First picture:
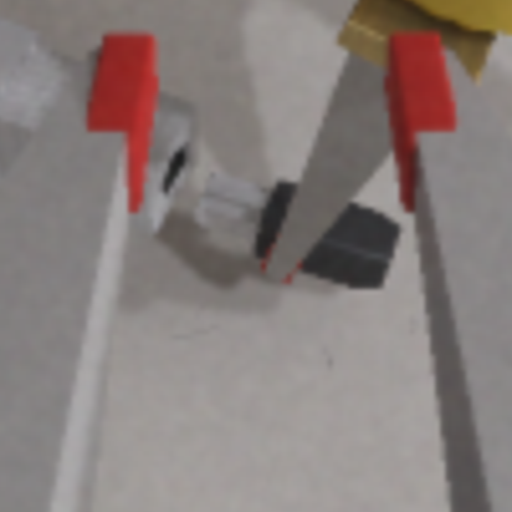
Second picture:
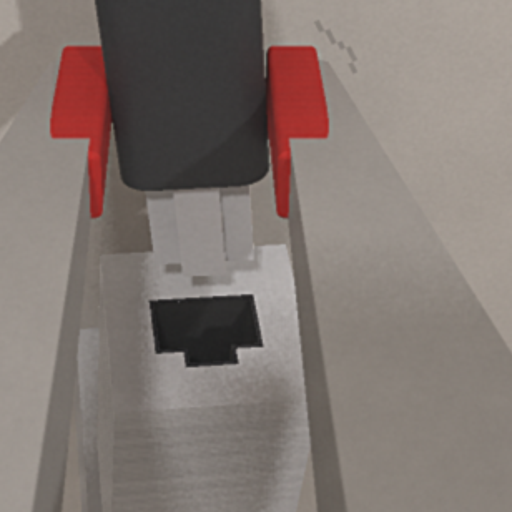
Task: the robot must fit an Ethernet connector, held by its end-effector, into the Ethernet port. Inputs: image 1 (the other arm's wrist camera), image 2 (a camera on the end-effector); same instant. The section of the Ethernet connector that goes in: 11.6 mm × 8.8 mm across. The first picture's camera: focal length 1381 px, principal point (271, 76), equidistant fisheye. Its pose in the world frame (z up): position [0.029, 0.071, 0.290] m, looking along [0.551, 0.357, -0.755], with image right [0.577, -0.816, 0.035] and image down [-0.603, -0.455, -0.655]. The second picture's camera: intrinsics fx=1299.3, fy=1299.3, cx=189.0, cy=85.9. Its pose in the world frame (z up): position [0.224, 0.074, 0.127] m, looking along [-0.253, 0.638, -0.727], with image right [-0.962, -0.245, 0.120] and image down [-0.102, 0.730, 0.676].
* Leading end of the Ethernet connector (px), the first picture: (204, 196)
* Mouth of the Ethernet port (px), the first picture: (174, 170)
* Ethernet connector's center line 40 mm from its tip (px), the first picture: (366, 249)
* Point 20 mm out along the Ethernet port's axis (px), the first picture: (252, 200)
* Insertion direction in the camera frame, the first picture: [-0.91, -0.33, 0.25]
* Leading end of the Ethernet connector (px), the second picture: (204, 243)
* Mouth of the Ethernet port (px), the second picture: (205, 323)
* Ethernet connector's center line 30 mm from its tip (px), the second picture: (184, 40)
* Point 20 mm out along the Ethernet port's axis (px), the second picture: (217, 211)
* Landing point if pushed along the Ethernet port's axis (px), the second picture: (200, 284)
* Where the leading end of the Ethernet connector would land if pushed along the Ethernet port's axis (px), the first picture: (175, 185)

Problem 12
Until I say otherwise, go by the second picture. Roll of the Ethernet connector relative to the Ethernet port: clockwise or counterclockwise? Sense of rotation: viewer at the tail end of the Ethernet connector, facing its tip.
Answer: Clockwise

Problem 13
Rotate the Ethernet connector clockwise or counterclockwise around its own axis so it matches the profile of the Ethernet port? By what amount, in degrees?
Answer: Counterclockwise, 7.3 deg

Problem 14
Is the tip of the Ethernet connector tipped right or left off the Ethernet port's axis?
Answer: Right

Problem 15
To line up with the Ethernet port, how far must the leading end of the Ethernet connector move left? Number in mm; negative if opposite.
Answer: -1.1

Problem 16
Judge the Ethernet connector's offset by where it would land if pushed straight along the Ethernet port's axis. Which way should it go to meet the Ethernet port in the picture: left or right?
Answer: Right

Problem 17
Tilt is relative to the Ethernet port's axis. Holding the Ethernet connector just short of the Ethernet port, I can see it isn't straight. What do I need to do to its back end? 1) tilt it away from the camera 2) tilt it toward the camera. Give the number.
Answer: 2

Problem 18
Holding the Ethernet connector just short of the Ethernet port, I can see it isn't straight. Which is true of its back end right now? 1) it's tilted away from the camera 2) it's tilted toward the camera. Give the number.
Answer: 1

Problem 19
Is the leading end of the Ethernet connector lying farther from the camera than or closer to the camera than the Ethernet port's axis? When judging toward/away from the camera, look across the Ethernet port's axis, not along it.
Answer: Farther

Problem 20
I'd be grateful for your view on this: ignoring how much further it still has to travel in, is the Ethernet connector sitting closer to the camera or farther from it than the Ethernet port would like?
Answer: farther

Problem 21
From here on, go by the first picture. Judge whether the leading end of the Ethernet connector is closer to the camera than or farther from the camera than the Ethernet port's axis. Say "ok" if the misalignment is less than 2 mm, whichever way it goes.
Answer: Farther

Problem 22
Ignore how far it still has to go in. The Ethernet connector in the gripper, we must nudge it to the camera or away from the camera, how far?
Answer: To the camera, 4.8 mm.
